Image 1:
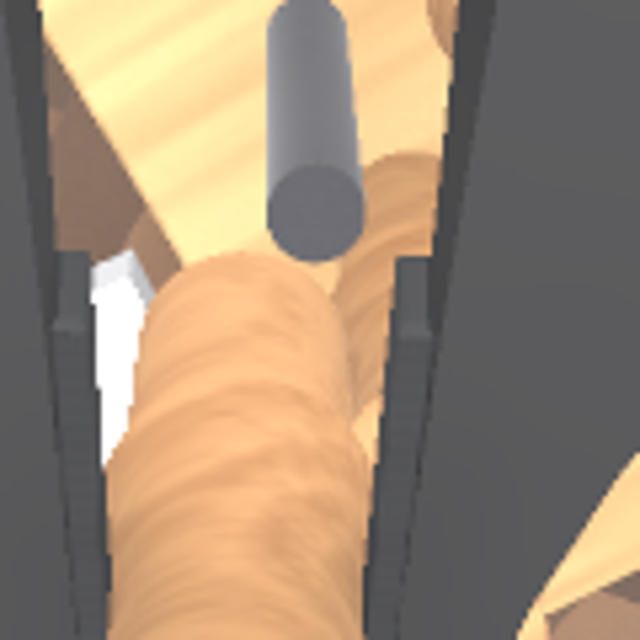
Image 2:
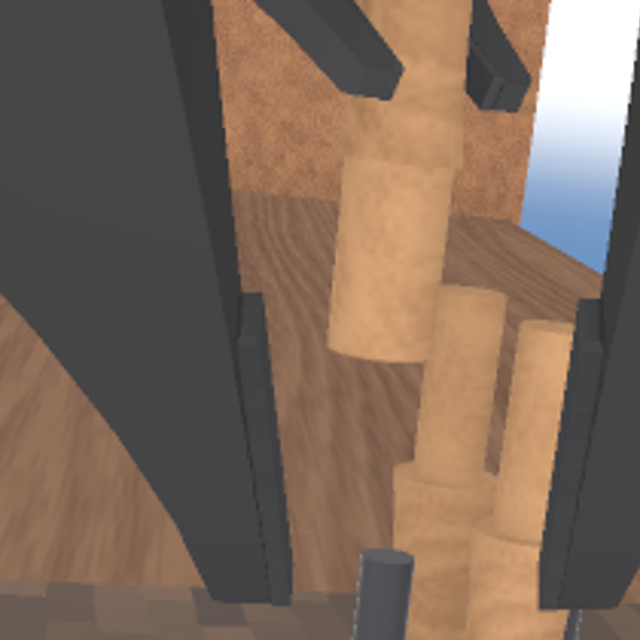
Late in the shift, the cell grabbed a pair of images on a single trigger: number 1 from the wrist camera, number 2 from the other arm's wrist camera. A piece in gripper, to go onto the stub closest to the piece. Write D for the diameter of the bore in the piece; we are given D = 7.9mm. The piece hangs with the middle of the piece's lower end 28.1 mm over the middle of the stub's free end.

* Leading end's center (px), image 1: [241, 354]
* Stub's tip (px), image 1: [315, 214]
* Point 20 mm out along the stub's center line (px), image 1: [321, 311]
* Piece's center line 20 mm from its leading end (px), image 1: [239, 483]
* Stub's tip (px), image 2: [388, 555]
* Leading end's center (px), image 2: [379, 352]
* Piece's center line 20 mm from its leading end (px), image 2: [396, 191]
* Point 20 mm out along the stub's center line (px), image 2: [405, 413]
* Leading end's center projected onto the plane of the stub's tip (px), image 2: [357, 558]
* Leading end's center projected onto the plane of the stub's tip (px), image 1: [244, 212]
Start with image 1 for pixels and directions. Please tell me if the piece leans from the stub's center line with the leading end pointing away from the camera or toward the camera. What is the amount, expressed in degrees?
0°
